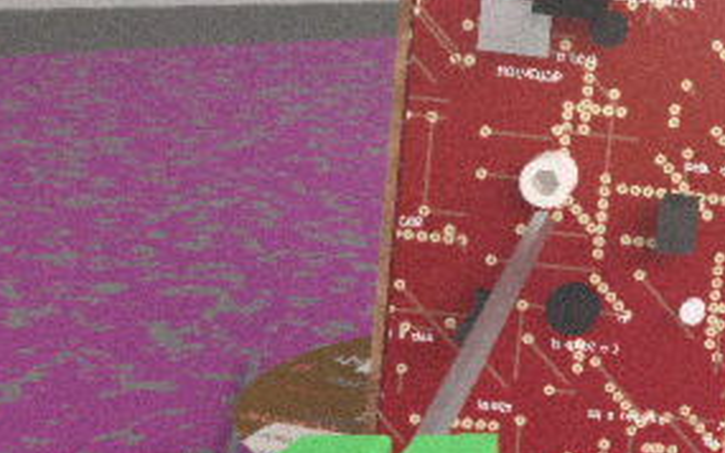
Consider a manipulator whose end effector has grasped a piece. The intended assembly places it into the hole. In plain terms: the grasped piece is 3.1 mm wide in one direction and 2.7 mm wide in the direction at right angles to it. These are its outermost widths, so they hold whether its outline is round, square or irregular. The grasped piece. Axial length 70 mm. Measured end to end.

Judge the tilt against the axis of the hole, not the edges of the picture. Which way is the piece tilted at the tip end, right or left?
Right
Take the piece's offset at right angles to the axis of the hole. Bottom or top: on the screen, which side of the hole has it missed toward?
bottom
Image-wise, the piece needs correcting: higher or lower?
Higher
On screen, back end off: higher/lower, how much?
Lower, 11.2°
